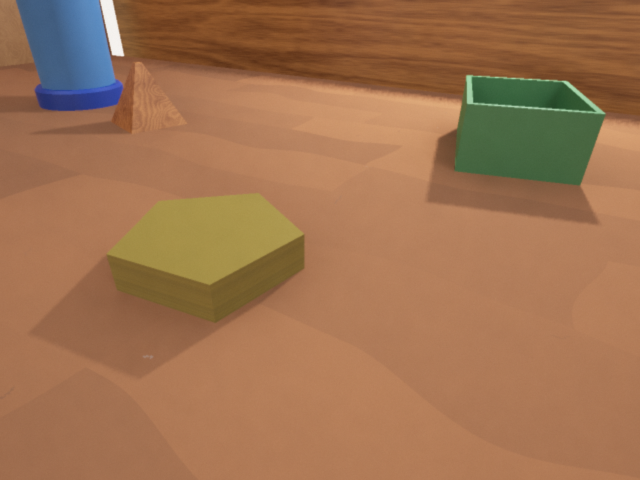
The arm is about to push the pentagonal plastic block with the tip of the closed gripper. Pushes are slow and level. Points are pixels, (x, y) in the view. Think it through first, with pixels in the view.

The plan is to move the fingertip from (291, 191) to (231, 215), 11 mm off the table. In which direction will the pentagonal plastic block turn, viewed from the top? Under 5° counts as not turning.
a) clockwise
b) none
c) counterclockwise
Center of mass: (212, 246)
Looking along the push, its line passes 15 mm right of the center of mass.
Pushing on the right turns it counterclockwise.
Answer: c
